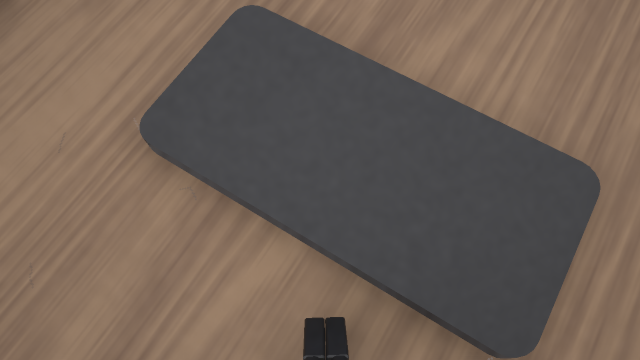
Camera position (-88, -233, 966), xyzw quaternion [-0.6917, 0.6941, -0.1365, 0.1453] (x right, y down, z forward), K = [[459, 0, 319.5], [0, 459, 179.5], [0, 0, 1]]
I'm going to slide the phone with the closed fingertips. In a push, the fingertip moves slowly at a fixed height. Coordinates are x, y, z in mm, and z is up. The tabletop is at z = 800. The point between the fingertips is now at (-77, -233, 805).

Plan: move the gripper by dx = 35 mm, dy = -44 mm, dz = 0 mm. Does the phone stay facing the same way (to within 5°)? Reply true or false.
false

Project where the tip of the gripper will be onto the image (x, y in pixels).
(446, 236)

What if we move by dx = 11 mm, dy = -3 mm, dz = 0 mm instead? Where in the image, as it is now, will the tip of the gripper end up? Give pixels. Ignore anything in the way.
(333, 304)
